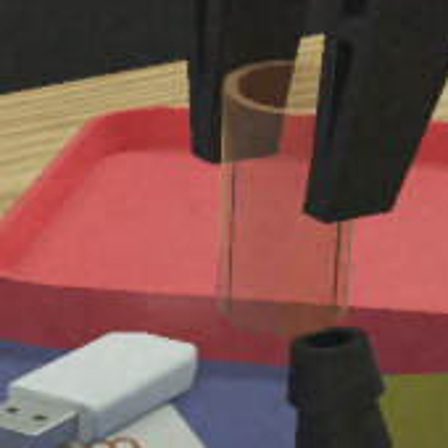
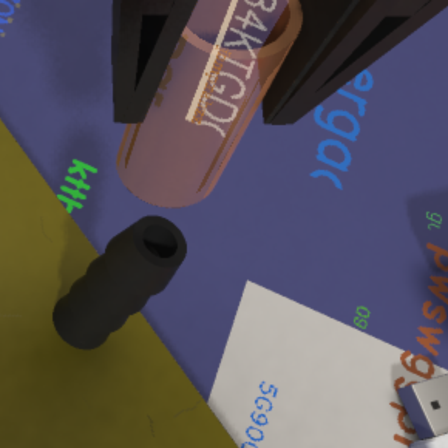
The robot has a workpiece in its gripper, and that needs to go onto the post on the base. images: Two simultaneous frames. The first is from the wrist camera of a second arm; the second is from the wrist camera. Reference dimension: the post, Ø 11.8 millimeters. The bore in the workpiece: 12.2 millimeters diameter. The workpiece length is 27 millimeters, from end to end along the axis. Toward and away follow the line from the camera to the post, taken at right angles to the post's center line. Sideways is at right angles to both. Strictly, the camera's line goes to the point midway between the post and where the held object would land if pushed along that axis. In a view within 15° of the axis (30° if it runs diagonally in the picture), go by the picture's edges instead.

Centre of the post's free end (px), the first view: [328, 339]
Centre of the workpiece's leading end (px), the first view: [281, 305]
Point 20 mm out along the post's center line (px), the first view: [306, 174]
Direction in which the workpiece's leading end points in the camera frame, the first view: [0.00, 0.86, 0.51]
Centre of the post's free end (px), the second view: [160, 241]
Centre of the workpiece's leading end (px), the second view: [166, 166]
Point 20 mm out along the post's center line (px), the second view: [243, 156]
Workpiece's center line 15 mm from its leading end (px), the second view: [199, 88]
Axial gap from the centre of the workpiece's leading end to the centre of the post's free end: 7 mm
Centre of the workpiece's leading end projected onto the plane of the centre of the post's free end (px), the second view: [142, 194]
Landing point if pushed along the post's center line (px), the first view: [289, 363]

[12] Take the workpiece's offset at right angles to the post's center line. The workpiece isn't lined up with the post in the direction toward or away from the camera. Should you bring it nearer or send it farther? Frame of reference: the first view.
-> Farther

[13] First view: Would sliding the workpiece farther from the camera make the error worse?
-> No

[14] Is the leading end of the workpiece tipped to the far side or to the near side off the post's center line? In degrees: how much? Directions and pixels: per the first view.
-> 12 degrees to the far side

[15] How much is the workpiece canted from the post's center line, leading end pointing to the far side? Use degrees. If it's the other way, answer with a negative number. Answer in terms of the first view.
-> +12

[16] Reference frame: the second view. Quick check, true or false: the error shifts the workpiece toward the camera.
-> False

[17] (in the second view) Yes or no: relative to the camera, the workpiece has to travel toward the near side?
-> Yes
